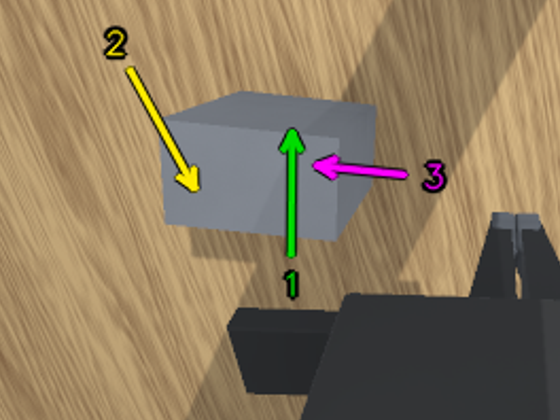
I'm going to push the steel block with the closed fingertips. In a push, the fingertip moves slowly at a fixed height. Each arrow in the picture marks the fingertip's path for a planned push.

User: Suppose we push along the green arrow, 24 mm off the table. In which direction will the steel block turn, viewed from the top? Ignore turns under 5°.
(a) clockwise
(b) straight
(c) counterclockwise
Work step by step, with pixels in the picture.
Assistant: The push goes from (291, 254) to (292, 132).
In the picture, it goes mostly up.
The center of mass is at (283, 157). Projected to the push's height, it's at (292, 151).
The push's line passes through the center of mass.
Pushing up, through the center of mass, slides it with almost no turn.
Answer: b
